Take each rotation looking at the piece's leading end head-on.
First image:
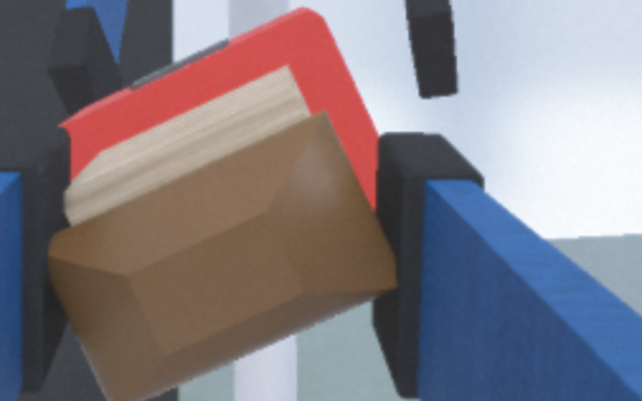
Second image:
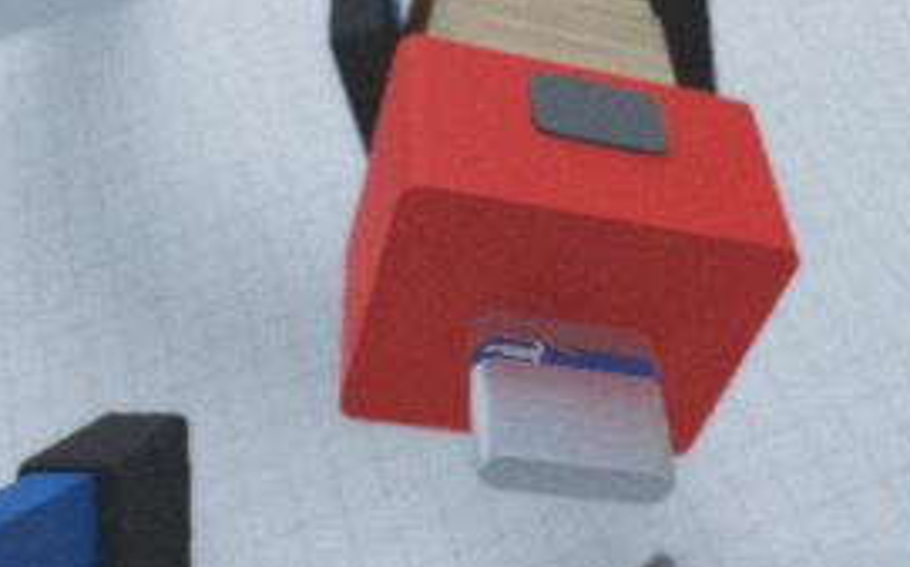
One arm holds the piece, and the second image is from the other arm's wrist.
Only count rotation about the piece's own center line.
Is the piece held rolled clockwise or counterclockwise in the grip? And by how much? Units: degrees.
Clockwise, 26°
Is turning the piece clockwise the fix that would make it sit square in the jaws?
No
